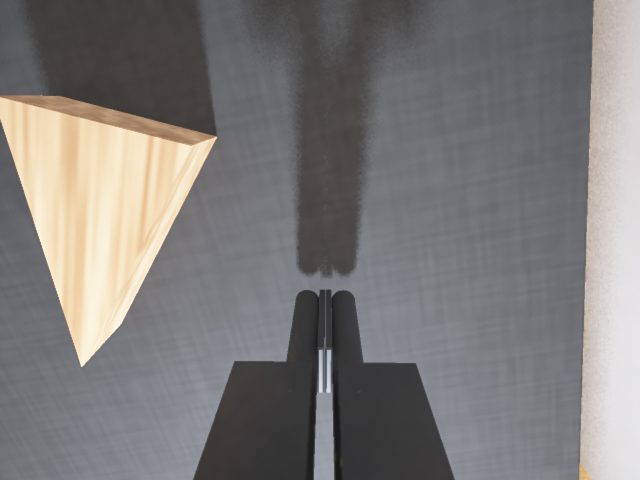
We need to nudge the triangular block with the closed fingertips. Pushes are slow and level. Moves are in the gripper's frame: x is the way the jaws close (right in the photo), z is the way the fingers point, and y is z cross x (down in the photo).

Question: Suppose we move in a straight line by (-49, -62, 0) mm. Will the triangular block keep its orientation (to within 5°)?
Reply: No
